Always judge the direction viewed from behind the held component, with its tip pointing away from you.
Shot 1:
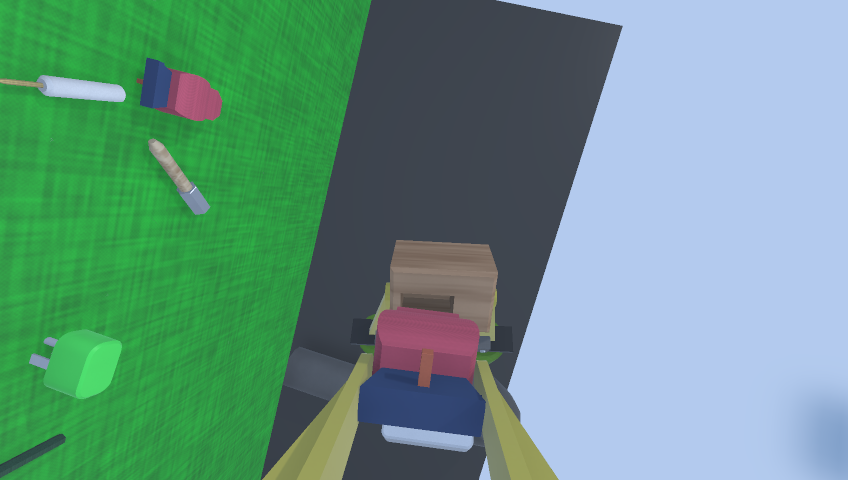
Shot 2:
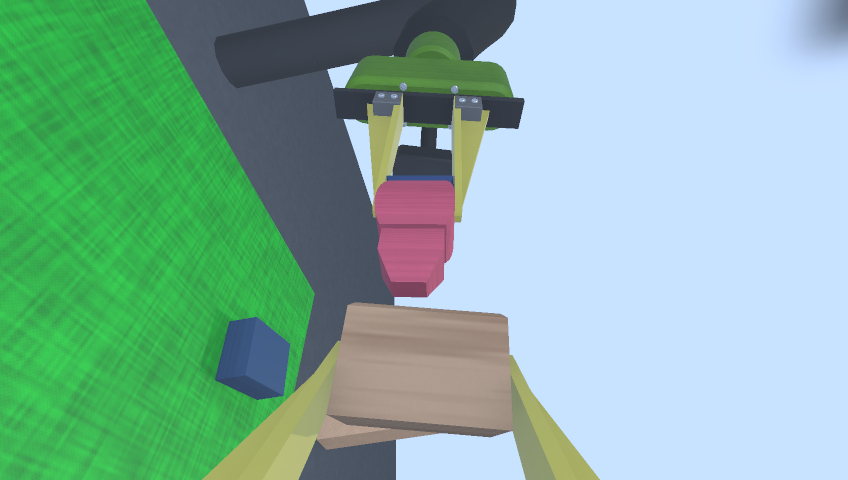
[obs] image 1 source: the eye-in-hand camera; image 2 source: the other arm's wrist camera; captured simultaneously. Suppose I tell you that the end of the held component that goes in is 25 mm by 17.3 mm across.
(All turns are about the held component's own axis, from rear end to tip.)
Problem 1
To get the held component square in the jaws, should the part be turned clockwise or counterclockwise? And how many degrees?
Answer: 4° counterclockwise
